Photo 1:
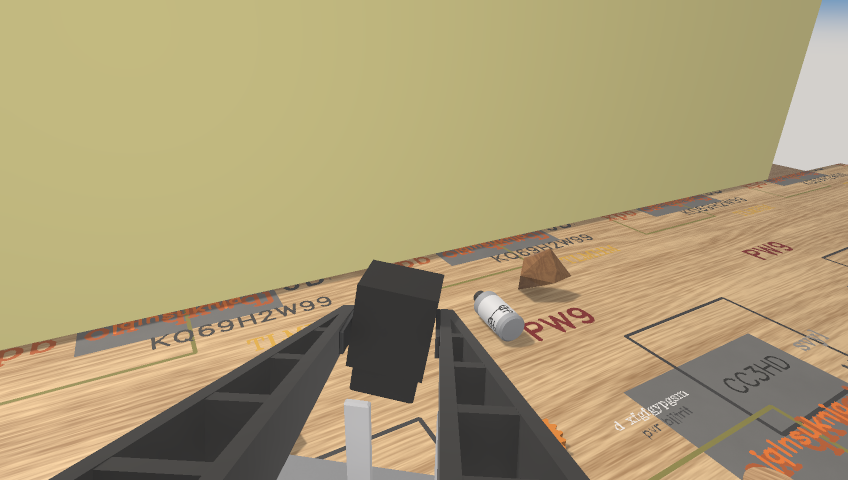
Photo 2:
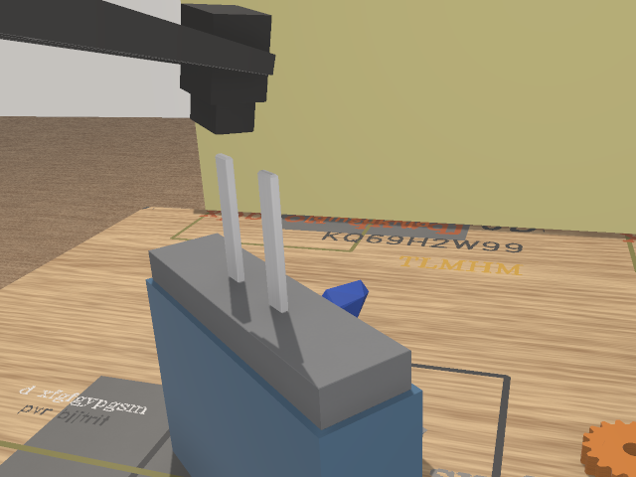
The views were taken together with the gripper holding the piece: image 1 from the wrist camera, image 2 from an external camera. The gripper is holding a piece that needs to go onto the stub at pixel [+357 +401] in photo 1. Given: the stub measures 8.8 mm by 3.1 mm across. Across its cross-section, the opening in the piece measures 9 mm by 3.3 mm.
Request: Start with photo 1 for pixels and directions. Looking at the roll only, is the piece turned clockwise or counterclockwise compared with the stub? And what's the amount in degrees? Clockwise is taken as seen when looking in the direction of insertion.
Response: 1° counterclockwise
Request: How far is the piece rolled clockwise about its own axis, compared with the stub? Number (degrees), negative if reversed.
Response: -1
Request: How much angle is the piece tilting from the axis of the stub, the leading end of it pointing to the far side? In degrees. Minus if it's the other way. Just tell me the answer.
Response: -3
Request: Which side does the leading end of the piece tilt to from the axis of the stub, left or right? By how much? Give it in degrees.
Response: 9° left
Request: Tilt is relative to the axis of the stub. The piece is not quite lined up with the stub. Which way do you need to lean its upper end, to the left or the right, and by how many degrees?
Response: To the left, 9°
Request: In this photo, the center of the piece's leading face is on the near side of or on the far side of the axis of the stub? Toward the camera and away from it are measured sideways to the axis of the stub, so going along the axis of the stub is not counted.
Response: Near side
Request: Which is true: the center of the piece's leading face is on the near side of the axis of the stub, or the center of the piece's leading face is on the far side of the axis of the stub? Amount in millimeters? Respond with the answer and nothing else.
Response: 7.1 mm to the near side
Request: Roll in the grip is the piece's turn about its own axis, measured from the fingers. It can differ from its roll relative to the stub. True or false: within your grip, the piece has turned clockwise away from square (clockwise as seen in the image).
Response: True
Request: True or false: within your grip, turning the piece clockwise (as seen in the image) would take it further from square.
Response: True
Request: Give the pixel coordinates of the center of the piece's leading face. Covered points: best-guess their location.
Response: [385, 383]
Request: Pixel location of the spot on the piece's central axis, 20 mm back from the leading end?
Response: [394, 328]
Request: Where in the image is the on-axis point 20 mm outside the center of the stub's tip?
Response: [355, 351]
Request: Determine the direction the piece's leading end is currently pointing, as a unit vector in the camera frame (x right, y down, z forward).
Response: [-0.17, 0.93, 0.32]
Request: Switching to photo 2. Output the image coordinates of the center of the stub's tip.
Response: [223, 155]
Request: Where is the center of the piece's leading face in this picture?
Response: [221, 125]
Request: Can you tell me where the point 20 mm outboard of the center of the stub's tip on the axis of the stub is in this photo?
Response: [217, 97]
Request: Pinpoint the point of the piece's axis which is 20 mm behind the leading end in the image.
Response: [223, 63]
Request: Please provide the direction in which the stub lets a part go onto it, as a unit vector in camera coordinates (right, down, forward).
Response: [0.05, 0.93, 0.35]
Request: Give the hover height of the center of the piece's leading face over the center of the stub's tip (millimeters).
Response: 12.6
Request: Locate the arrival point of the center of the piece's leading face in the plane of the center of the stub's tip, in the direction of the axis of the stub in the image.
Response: [225, 162]
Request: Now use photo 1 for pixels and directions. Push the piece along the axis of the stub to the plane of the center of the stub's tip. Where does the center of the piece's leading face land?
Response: [385, 415]
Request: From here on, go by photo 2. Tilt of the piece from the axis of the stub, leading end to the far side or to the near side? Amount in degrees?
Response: 5° to the far side
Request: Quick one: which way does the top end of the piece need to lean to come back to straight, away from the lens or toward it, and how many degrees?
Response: Away from the lens, 5°
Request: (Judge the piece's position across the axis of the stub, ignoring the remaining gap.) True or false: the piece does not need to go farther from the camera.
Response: False
